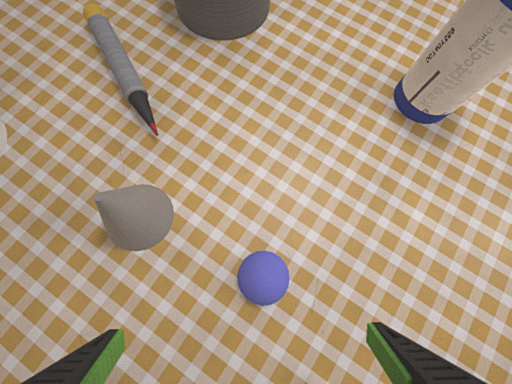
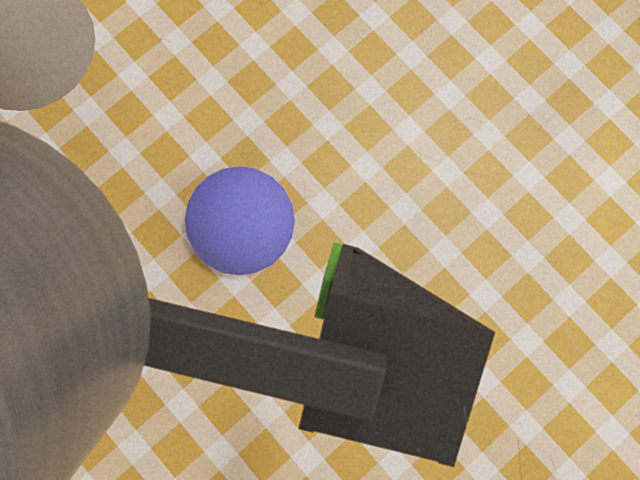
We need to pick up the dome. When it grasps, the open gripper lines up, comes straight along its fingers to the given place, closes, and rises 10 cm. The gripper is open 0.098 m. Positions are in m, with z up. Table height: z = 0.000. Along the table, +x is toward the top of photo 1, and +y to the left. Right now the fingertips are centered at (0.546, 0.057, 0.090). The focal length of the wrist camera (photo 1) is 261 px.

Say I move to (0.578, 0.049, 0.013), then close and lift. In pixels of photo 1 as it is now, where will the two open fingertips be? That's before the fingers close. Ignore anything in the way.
(189, 259) and (324, 257)

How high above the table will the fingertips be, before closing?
0.013 m

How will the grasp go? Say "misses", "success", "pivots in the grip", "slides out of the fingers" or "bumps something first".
slides out of the fingers

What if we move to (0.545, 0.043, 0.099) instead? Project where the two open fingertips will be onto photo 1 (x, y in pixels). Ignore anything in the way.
(152, 346) and (410, 338)

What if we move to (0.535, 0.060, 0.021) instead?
(165, 328) and (316, 324)

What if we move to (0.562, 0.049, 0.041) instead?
(178, 287) and (340, 284)
